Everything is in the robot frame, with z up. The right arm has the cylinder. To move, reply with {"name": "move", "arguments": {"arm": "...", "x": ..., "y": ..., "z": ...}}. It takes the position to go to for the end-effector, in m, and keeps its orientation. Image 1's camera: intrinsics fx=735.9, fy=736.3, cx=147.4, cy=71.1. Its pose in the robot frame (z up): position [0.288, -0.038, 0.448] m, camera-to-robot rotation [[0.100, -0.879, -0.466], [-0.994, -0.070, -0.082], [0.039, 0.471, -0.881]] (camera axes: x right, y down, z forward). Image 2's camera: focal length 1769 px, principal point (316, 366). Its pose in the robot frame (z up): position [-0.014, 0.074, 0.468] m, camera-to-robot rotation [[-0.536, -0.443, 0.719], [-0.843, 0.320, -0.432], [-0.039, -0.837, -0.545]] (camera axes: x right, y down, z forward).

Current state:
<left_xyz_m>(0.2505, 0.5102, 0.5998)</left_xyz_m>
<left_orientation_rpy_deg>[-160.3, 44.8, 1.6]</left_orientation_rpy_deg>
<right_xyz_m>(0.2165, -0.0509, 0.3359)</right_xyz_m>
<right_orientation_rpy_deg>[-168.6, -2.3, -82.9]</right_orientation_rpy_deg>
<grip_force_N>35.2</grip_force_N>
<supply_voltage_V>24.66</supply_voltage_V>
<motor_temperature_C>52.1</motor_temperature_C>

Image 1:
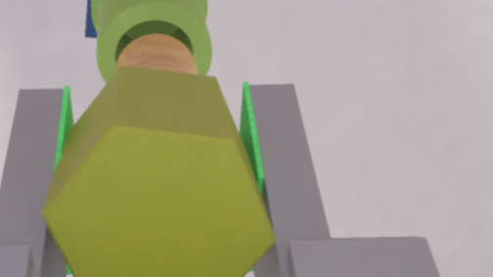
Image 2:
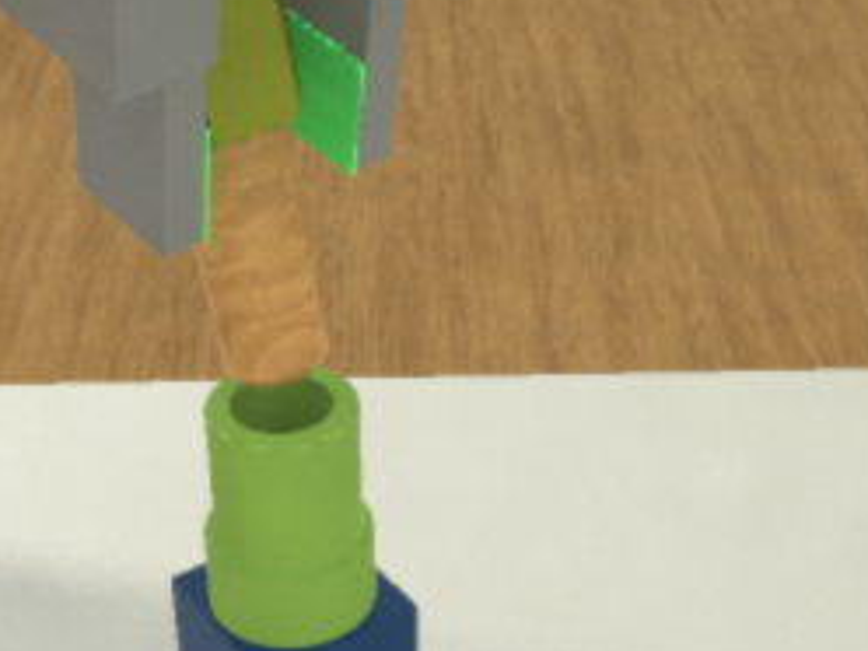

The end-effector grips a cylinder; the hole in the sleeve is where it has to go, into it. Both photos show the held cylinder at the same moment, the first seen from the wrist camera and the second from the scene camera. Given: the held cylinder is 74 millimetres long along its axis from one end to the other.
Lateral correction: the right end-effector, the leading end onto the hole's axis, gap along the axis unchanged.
{"name": "move", "arguments": {"arm": "right", "x": 0.2165, "y": -0.0509, "z": 0.3359}}

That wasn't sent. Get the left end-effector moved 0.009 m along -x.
{"name": "move", "arguments": {"arm": "left", "x": 0.2415, "y": 0.5102, "z": 0.5998}}

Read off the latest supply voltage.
24.66 V
